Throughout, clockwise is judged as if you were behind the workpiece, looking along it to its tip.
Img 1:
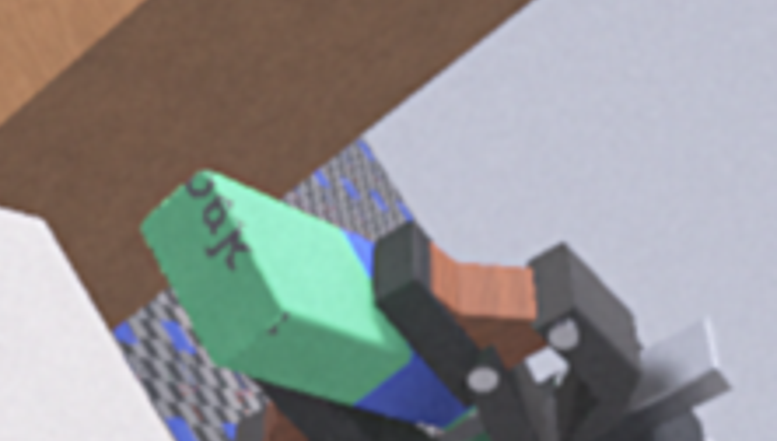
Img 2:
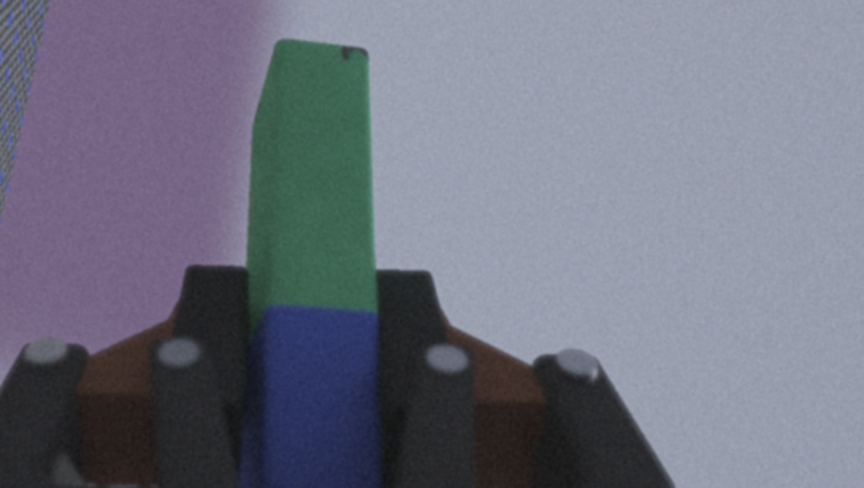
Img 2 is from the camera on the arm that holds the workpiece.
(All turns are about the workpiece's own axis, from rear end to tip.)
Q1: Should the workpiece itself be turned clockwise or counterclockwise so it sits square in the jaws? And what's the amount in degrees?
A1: Counterclockwise, 9 degrees
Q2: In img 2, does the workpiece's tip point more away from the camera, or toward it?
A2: Away
